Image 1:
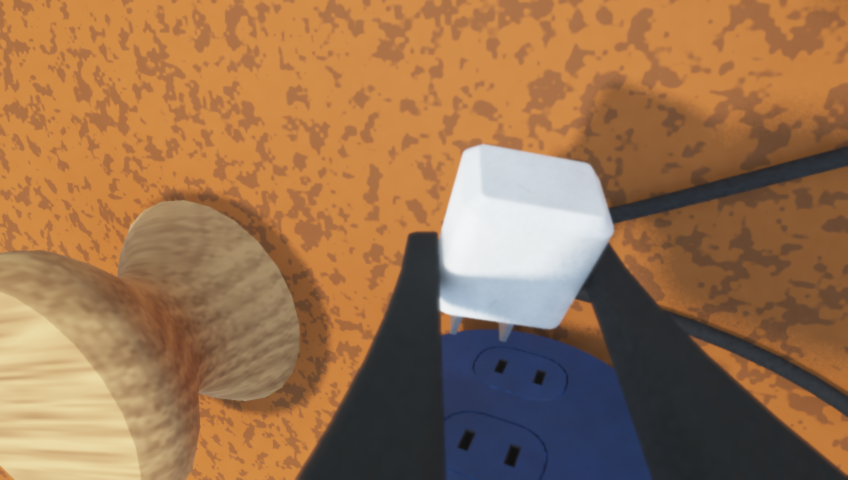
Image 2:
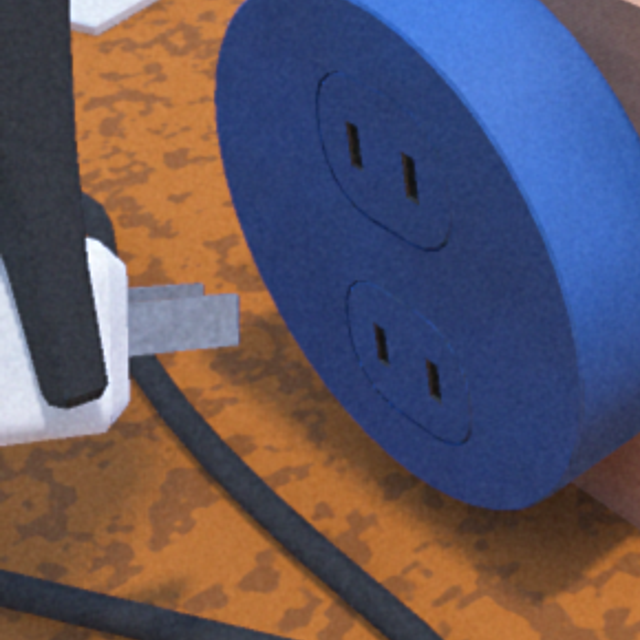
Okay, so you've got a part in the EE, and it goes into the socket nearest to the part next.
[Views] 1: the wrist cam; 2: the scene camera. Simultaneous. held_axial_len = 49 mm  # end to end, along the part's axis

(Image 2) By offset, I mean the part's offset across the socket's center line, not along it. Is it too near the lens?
Yes
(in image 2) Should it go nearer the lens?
No
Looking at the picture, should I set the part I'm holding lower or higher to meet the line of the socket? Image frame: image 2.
higher
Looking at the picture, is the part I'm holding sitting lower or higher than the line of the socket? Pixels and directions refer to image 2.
lower
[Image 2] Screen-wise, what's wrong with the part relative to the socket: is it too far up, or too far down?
It's too far down on the screen.
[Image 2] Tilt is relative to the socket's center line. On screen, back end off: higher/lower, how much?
Higher, 22°
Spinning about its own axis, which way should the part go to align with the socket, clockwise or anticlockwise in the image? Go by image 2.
It should go clockwise.
